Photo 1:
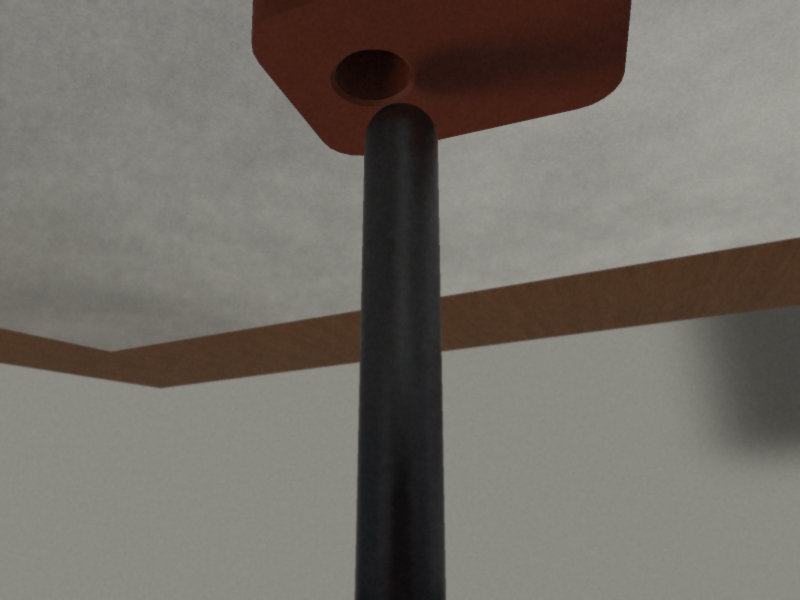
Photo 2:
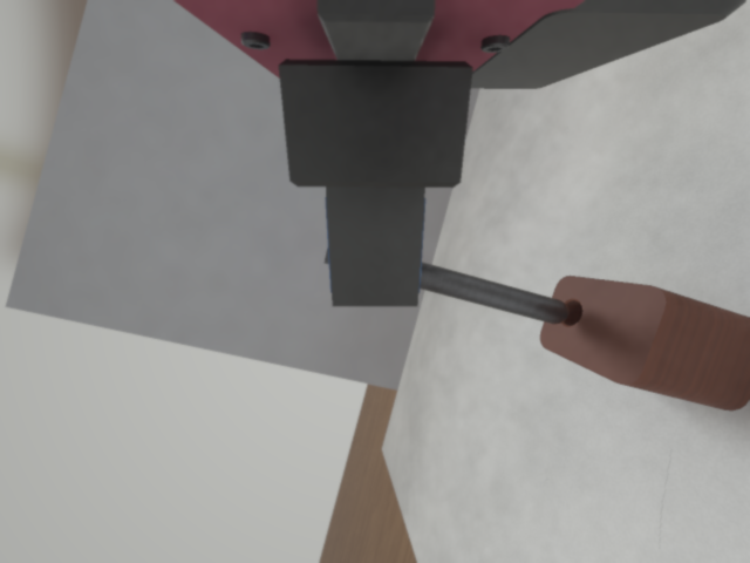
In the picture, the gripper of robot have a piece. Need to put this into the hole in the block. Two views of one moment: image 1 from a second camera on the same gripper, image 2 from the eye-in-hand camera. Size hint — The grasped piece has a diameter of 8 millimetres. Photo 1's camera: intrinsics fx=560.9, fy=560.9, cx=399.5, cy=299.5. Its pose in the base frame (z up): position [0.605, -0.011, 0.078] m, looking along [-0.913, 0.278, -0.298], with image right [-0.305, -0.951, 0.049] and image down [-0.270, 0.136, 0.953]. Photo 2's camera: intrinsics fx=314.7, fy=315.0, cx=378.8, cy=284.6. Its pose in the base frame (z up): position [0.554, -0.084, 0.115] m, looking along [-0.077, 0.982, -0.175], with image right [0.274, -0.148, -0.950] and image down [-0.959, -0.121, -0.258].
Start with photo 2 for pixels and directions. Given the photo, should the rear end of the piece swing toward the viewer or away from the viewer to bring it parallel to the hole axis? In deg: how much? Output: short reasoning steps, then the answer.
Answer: If it were straight, the piece would be seen about 49° from end-on
It's seen about 53° from end-on
Its rear end leans 53 - 49 = 4° away from the viewer, so its leading end points toward the viewer
So: 4 deg toward

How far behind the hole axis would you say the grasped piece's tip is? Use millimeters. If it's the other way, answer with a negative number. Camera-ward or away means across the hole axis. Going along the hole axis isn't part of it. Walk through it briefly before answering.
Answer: Photo 2: leading end at (565, 314), hole at (570, 312)
Photo 1: leading end at (401, 109), hole at (373, 80)
Let g be the gap along the axis, d the offset away from photo 2's camera, and s the offset downward in photo 2
s ≈ 1.0 mm
In photo 2 it looks 1.2 mm out along the axis: 0.75 g + 0.66 d = 1.2
In photo 1 it looks 3.0 mm across the axis (right is positive): -0.95 d + 0.32 s = 3.0
Solving: g = 4.1 mm, d = -2.8 mm
So: -2.8

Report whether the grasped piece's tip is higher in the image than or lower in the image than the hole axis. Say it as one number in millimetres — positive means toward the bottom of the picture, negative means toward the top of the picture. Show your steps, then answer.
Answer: Leading end at (565, 314), hole at (570, 312)
Gap along the axis ≈ 4.1 mm
Pushed straight in, it lands at (575, 317)
Its miss has a component of 3.1 px toward the bottom of the picture
Scale that way ≈ 3.12 px/mm
Offset = 3.1 / 3.12 = 1.0 mm
So: +1.0

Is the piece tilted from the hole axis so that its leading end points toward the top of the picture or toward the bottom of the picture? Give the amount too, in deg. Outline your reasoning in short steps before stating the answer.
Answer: Leading end at (565, 314)
50 mm back along its center line: (415, 273)
If it were straight, that would be at (417, 272)
The difference has a component of 2.2 px toward the bottom of the picture
At about 3.43 px/mm, that's 2.2 / 3.43 = 0.6 mm
Its rear end leans asin(0.6 / 50) = 1° that way, so its leading end points toward the top of the picture
So: 1 deg up
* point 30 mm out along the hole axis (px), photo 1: (383, 337)
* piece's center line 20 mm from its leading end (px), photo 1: (400, 281)
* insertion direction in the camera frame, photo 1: [-0.05, -0.95, 0.30]
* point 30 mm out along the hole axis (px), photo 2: (488, 289)
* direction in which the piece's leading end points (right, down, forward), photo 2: [0.96, 0.25, 0.12]
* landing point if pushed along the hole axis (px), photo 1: (399, 79)
